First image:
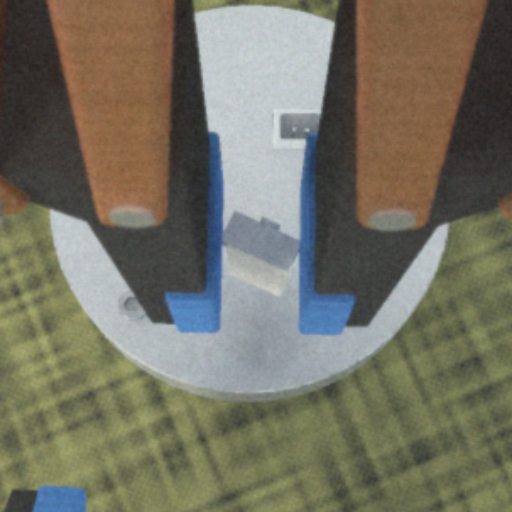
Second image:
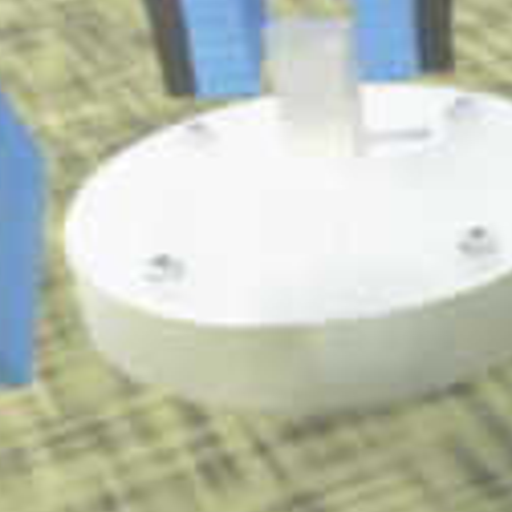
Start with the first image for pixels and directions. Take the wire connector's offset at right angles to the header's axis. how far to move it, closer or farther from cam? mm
farther, 33.3 mm
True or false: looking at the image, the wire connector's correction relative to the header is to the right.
True
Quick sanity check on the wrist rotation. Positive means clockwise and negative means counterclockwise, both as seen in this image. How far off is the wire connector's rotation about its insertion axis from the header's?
25°
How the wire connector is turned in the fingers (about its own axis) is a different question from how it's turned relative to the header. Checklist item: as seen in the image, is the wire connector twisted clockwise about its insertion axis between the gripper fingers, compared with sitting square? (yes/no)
Yes
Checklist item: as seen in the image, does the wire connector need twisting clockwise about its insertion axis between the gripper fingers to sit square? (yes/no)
No
